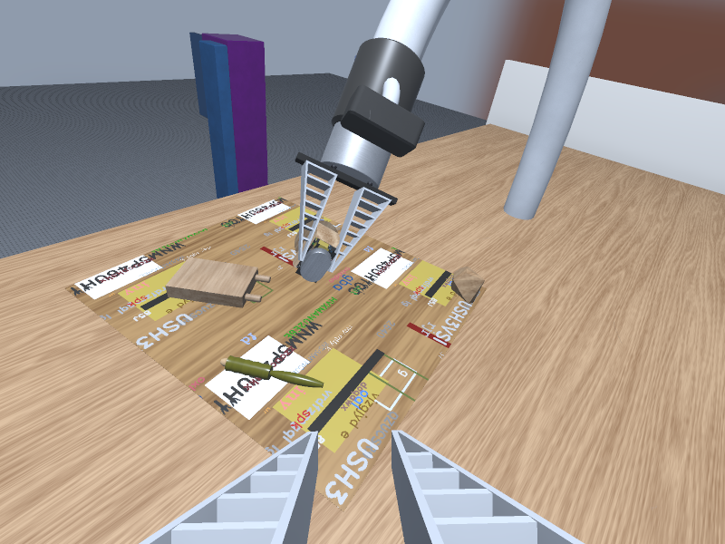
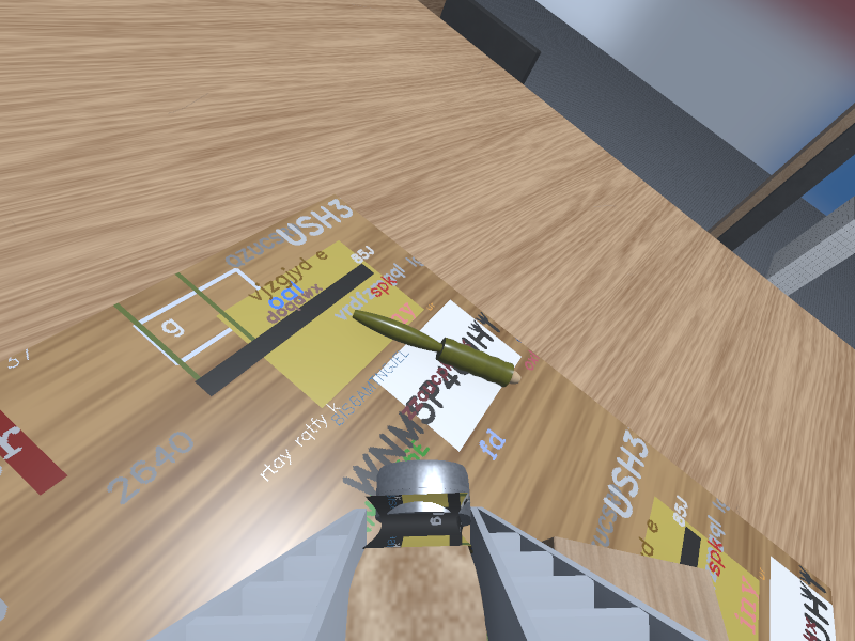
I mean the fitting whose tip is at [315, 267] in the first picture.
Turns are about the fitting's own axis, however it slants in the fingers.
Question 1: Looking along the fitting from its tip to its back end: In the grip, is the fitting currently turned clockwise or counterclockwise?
Clockwise
